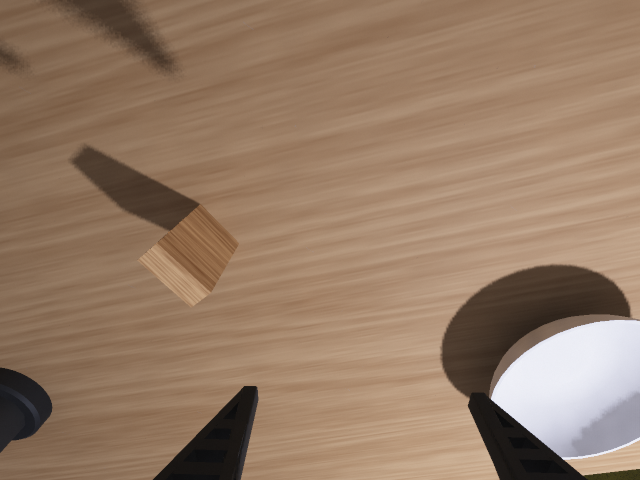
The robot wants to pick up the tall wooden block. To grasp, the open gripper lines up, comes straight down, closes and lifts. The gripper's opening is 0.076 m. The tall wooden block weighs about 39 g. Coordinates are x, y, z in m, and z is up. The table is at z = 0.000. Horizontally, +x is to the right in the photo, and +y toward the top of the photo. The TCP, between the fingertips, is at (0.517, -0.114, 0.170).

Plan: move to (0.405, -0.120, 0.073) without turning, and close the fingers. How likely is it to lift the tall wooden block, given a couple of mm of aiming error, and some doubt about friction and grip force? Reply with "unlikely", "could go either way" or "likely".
likely

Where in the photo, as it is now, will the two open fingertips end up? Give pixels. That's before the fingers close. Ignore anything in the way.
(114, 272) and (232, 275)

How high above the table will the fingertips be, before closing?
0.073 m

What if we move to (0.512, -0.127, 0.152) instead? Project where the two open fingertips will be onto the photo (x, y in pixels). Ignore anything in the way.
(258, 380) and (437, 385)

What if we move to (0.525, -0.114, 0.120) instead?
(294, 310) and (448, 314)

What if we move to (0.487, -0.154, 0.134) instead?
(220, 391) and (369, 395)

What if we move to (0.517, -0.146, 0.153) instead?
(270, 414) and (441, 419)

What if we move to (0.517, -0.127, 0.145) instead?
(271, 367) and (441, 372)

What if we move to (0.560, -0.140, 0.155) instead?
(369, 410) and (547, 415)

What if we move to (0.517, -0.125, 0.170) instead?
(260, 413) and (463, 419)
